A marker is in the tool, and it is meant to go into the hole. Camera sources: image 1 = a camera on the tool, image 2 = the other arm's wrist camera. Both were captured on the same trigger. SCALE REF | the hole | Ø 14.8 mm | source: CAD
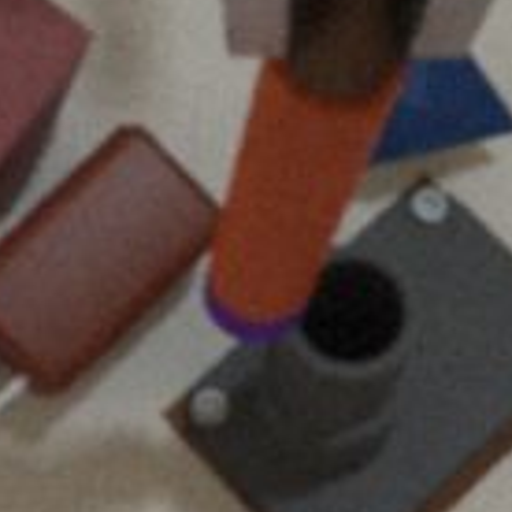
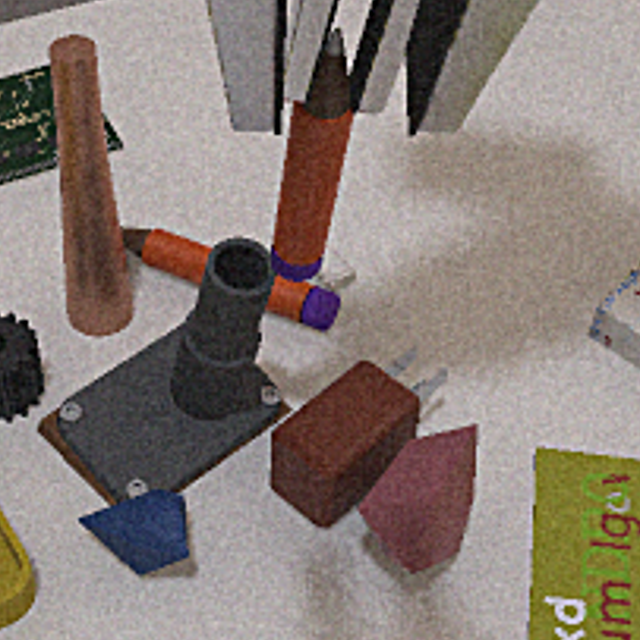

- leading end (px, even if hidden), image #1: (253, 296)
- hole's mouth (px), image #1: (350, 310)
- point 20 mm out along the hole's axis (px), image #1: (361, 269)
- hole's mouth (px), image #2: (242, 266)
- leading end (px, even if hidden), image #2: (295, 261)
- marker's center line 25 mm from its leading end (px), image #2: (305, 211)
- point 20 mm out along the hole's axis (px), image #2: (254, 223)
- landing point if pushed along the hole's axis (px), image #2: (291, 273)
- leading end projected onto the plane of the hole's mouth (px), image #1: (252, 307)
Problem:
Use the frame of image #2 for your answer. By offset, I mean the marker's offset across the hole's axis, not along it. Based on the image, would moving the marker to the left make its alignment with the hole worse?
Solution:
No
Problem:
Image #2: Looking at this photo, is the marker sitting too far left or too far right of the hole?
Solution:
It's sitting too far right.
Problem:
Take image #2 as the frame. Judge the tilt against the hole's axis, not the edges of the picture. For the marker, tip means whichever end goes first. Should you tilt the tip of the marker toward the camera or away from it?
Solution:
toward
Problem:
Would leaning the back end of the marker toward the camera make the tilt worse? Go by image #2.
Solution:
Yes
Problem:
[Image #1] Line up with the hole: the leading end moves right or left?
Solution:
right
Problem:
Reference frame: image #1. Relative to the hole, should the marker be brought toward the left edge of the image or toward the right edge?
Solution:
It should be brought toward the right edge.
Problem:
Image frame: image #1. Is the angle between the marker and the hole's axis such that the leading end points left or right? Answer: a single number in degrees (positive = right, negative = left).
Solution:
-5
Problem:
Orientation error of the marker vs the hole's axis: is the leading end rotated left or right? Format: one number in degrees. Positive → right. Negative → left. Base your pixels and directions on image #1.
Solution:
-5
